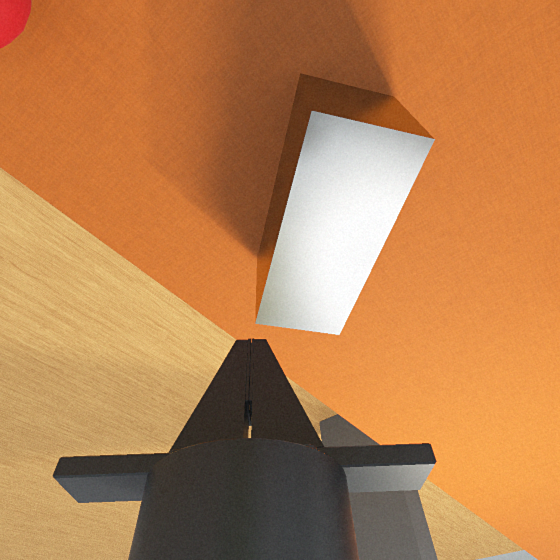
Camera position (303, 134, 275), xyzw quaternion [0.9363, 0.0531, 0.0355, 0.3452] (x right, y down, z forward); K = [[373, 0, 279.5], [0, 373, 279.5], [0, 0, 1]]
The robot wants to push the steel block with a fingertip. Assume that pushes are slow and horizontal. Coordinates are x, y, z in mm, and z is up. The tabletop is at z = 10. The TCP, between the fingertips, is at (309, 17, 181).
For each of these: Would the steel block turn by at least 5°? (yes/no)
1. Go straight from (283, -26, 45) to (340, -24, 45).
yes
